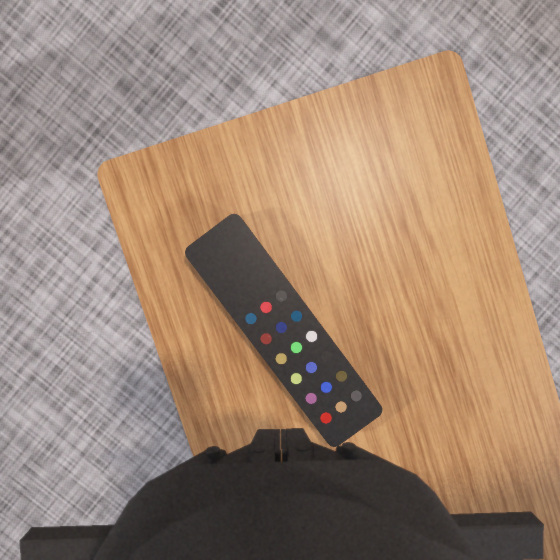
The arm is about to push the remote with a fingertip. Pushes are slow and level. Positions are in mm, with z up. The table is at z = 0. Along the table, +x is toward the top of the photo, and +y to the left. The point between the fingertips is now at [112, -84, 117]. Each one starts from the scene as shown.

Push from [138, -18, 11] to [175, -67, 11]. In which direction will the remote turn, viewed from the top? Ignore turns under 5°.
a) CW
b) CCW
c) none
a

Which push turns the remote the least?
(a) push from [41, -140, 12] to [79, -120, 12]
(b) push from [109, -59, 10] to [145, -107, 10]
(a)

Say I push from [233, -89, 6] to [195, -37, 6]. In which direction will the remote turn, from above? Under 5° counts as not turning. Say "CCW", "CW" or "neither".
CCW

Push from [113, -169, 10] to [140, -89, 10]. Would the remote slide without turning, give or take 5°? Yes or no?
No

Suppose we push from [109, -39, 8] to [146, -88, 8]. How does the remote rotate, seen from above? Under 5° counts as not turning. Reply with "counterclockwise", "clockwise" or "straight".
clockwise

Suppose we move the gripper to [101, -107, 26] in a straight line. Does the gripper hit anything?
No

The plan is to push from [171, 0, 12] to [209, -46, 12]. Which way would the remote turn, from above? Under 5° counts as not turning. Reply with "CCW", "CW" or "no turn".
CW

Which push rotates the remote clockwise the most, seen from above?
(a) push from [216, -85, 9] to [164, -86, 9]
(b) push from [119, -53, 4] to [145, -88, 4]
(b)

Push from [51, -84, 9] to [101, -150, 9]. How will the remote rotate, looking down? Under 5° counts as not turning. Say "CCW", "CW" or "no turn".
CCW

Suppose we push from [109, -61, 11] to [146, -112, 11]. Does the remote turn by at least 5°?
Yes.
